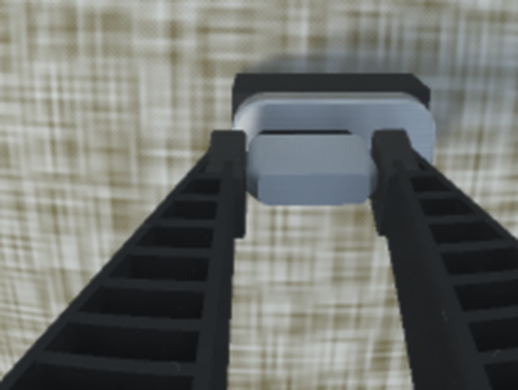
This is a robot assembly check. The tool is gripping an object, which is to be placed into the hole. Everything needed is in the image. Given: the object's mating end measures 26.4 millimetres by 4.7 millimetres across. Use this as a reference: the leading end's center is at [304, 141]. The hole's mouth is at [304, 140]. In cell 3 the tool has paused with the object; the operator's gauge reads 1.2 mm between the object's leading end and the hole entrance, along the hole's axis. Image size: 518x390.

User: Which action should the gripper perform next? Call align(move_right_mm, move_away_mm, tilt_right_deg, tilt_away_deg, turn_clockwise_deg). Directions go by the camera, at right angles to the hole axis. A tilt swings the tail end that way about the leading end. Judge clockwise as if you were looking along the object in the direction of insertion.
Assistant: align(0.1, 0.1, 0, 0, 0)
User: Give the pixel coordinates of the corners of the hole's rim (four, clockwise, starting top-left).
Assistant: [258, 131], [351, 131], [350, 148], [258, 149]
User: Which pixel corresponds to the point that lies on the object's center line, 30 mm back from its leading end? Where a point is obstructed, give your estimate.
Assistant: [312, 181]
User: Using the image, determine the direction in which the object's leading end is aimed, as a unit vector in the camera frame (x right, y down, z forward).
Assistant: [-0.01, -0.20, 0.98]
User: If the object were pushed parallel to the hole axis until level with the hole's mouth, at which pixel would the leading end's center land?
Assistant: [304, 140]
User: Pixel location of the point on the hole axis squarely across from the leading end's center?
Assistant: [304, 141]
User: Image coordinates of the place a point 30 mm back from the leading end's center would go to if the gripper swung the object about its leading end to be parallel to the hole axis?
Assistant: [311, 181]
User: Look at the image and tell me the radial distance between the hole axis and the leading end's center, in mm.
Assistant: 0.2 mm
